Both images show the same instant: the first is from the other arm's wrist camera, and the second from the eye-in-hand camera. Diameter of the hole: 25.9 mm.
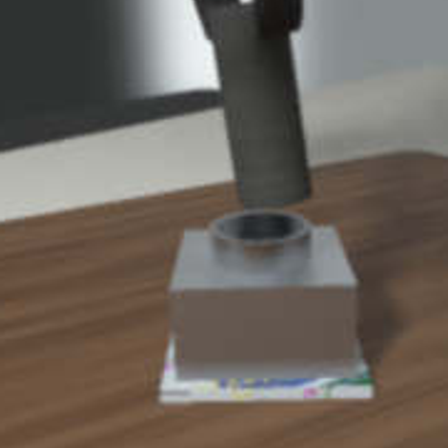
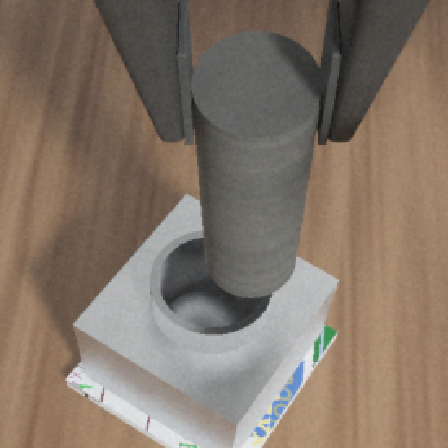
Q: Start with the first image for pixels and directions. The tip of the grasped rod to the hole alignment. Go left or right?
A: Left
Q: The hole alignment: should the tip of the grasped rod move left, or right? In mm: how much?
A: 4.5 mm left
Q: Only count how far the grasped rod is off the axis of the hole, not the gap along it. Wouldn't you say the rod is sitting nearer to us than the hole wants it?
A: Yes
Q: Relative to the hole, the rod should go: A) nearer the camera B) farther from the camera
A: B
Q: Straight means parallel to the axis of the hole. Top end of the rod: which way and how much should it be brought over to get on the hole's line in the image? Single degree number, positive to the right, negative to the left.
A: 7.3°
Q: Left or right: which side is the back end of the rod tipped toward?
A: Left
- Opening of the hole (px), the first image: (260, 225)
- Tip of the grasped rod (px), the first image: (275, 197)
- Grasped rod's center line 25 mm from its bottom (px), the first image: (262, 110)
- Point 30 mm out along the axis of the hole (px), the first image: (257, 125)
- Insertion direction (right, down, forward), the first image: [0.04, 0.96, 0.28]
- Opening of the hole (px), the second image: (212, 280)
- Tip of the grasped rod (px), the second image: (250, 256)
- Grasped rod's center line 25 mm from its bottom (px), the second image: (253, 191)
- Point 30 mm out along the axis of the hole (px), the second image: (218, 197)
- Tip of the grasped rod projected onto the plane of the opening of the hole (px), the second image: (246, 283)
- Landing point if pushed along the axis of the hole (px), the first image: (276, 233)
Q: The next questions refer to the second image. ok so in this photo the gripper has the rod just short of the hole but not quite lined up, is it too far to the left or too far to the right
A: too far to the right
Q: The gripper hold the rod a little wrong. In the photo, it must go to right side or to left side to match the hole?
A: Left side
